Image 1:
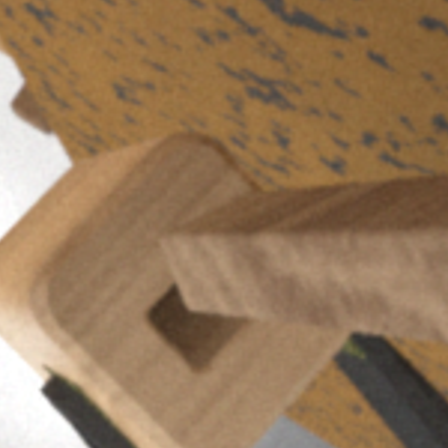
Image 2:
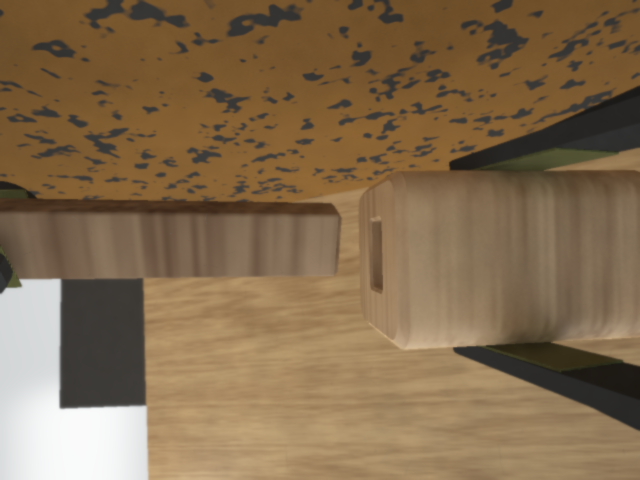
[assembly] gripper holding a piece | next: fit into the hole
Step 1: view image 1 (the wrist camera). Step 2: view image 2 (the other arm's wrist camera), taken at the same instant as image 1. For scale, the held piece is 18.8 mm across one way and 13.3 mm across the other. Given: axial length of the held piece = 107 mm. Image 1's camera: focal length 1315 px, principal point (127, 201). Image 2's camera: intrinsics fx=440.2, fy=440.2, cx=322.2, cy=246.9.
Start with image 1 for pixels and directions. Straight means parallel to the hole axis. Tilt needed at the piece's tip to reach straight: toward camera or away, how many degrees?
Away, 3°
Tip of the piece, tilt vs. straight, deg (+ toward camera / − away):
3°
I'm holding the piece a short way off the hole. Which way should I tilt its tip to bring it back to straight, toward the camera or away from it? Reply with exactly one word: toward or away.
away
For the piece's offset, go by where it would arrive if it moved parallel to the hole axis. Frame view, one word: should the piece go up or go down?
down
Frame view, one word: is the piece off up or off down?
up
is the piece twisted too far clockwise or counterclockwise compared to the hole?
clockwise
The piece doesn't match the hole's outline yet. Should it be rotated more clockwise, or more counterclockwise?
It should be rotated more counterclockwise.
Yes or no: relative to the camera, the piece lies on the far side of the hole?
No
